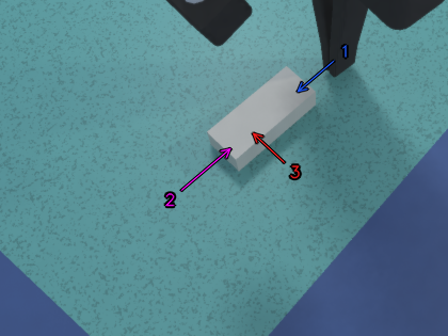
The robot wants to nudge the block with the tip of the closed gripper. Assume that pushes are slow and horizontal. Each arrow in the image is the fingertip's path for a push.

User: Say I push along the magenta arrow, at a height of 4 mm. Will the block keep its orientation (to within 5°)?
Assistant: Yes
